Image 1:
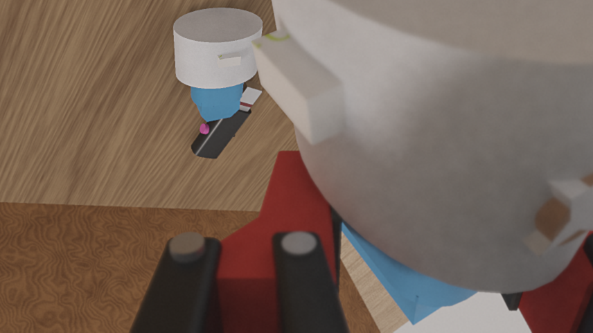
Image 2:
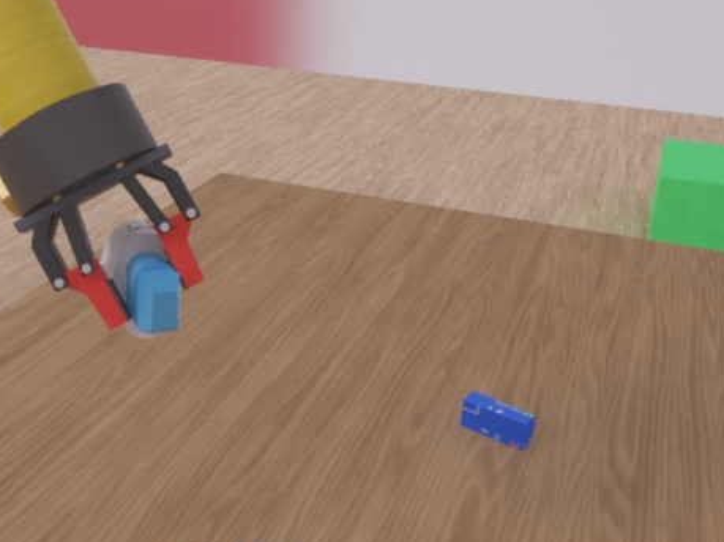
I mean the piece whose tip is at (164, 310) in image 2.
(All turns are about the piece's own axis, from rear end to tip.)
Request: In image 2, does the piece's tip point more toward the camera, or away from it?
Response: toward

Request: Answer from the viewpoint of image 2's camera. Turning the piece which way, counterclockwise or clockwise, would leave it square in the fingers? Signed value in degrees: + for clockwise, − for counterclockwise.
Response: -29

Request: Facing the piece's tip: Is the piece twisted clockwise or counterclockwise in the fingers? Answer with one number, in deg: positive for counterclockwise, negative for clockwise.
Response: -29
